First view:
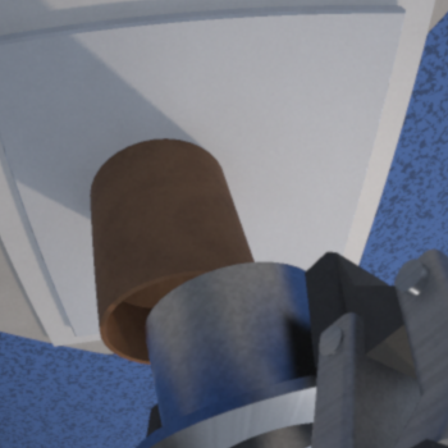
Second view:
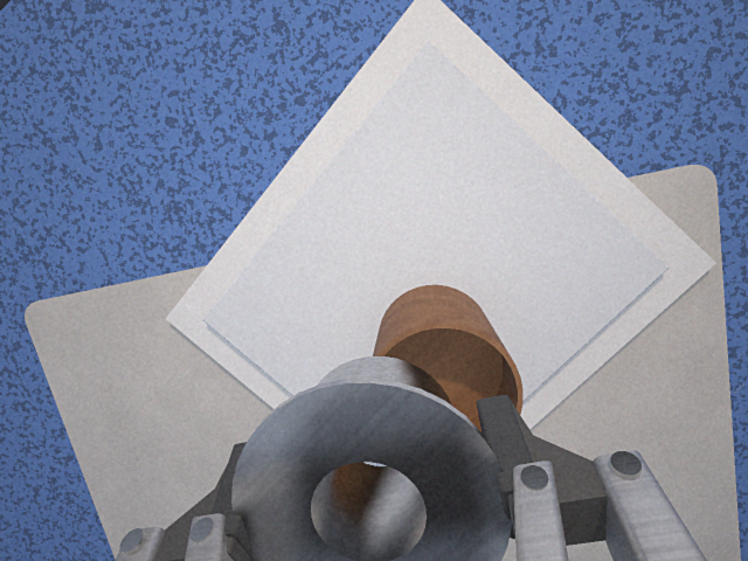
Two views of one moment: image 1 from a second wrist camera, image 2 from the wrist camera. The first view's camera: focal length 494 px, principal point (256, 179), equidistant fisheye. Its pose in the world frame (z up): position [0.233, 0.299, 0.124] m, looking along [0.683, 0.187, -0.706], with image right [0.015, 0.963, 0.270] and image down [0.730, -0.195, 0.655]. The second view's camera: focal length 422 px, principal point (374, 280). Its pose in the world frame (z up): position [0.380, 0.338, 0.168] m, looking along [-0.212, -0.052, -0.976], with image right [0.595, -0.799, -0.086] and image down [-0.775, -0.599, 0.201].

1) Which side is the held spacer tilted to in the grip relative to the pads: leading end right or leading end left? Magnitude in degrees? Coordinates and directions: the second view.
0.0°
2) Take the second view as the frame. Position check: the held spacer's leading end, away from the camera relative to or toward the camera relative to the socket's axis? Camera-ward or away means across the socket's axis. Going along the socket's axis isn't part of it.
Away
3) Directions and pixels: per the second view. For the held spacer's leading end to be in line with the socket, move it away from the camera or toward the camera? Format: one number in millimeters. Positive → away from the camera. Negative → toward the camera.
-4
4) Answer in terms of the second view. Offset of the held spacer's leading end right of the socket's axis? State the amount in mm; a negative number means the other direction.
-17
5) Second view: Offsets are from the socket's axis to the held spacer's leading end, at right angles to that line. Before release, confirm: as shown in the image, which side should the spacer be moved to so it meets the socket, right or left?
Right
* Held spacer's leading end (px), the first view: (235, 319)
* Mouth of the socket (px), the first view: (185, 324)
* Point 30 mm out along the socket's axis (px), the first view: (212, 434)
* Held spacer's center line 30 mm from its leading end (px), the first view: (274, 445)
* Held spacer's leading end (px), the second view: (379, 428)
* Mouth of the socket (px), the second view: (442, 397)
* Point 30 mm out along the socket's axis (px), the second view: (453, 465)
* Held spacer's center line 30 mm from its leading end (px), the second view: (368, 513)
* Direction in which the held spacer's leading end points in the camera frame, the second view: [0.09, -0.20, 0.98]
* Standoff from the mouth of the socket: 10 mm
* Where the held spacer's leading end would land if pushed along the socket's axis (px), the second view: (382, 409)
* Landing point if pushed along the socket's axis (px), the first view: (224, 284)
